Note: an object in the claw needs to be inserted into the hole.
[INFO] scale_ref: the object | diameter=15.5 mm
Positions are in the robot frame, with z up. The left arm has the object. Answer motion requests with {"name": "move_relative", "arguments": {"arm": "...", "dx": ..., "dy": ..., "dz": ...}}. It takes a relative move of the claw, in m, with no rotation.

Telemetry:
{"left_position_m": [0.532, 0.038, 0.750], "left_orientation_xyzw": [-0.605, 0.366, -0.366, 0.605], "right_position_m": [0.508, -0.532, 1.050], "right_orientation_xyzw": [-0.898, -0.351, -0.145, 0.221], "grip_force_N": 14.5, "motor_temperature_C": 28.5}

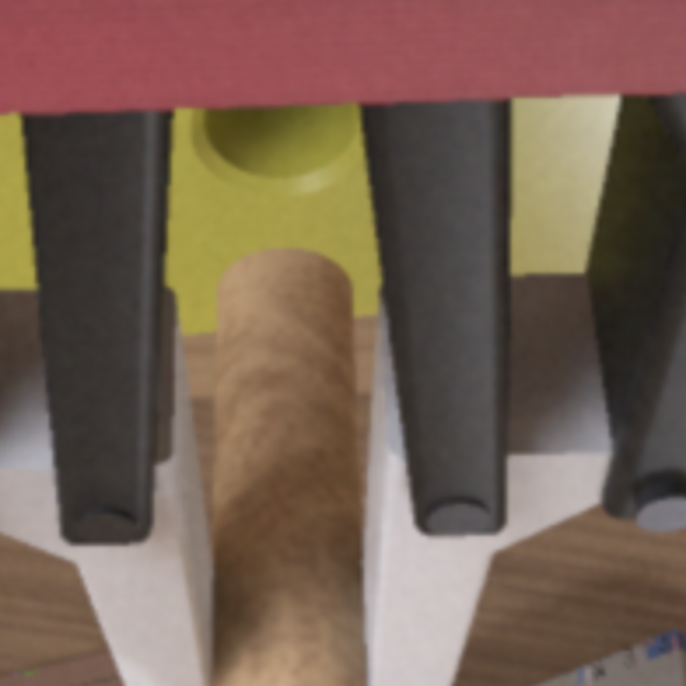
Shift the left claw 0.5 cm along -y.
{"name": "move_relative", "arguments": {"arm": "left", "dx": 0.000, "dy": -0.005, "dz": 0.000}}
